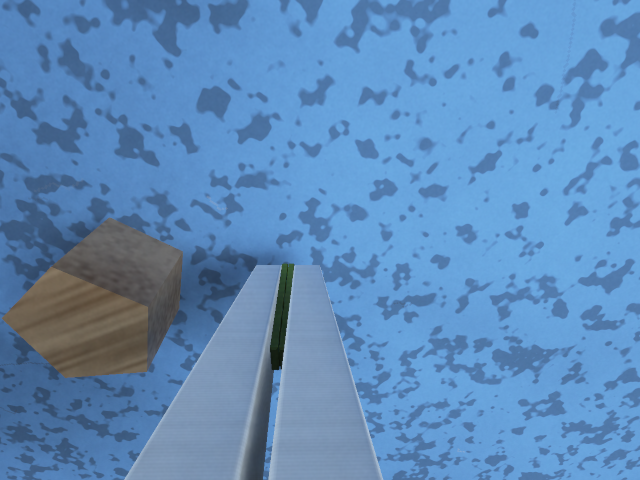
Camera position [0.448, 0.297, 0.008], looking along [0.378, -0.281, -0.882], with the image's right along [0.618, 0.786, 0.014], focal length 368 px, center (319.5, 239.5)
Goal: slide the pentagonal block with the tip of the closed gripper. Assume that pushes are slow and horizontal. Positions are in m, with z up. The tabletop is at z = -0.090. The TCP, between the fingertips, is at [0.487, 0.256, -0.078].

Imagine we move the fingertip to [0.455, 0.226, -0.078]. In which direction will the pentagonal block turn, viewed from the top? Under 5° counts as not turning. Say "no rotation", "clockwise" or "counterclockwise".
counterclockwise
